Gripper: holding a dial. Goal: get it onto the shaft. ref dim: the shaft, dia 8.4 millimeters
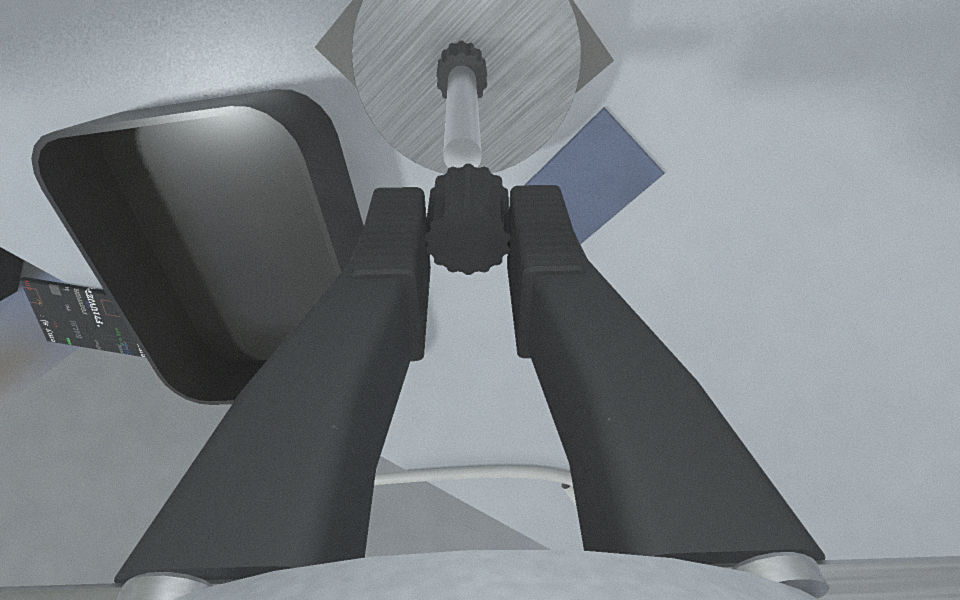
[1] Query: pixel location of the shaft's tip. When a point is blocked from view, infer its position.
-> [462, 156]
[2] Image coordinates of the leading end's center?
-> [469, 198]
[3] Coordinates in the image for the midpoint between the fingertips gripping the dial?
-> [468, 230]
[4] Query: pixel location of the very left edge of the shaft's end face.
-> [443, 156]
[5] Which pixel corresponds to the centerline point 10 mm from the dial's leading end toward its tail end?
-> [468, 231]
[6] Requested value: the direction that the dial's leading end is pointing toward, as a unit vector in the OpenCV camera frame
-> [0.01, -0.74, 0.68]
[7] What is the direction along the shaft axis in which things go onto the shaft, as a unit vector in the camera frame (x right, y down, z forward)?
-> [-0.03, -0.66, 0.75]
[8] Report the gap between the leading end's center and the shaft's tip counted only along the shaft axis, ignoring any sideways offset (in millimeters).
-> 16.8
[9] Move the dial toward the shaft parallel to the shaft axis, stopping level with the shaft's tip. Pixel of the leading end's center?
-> [468, 160]
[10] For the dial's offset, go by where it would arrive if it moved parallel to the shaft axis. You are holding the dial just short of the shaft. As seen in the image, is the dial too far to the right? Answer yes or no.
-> Yes
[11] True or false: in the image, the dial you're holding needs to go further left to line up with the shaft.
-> True
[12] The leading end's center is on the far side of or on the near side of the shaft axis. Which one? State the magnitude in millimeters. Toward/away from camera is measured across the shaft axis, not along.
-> 0.9 mm to the far side
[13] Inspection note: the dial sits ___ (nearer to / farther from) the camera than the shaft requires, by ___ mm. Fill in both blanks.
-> Farther from, 0.9 mm
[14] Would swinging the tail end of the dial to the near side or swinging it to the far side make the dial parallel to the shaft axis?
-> near side
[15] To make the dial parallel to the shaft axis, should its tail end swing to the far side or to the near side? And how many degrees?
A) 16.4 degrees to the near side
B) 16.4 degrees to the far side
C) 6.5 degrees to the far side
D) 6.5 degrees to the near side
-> D
